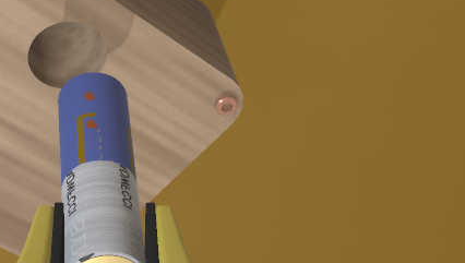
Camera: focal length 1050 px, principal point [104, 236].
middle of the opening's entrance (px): [67, 55]
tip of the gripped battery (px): [92, 98]
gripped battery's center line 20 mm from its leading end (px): [97, 164]
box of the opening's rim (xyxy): [27, 21, 107, 88]
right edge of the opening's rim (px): [106, 47]
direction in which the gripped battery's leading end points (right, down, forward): [-0.06, -0.72, 0.69]
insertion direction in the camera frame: [-0.14, -0.69, 0.71]
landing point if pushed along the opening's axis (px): [85, 68]
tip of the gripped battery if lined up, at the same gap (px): [73, 86]
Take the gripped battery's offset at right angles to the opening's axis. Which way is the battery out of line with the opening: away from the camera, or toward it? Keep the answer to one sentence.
It is out of line away from the camera.
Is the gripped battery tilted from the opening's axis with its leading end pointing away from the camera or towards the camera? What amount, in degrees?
1 degree towards
